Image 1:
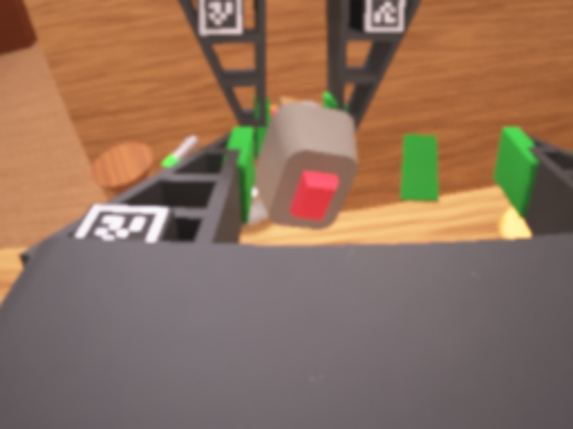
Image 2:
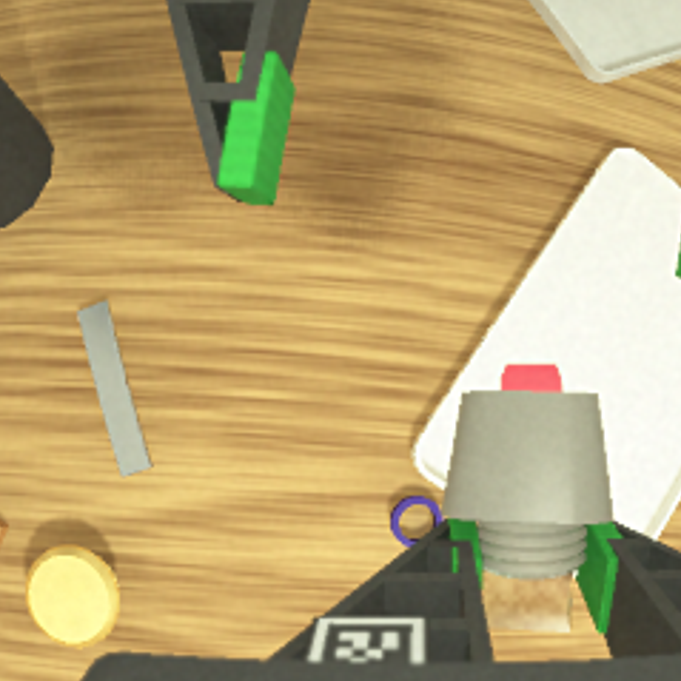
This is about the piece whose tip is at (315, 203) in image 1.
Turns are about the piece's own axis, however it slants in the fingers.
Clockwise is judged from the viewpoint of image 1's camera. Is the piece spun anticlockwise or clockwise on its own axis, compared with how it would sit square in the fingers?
Clockwise
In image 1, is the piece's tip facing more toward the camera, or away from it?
Toward
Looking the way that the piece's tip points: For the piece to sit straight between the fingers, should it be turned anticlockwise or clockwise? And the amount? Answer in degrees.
14° clockwise
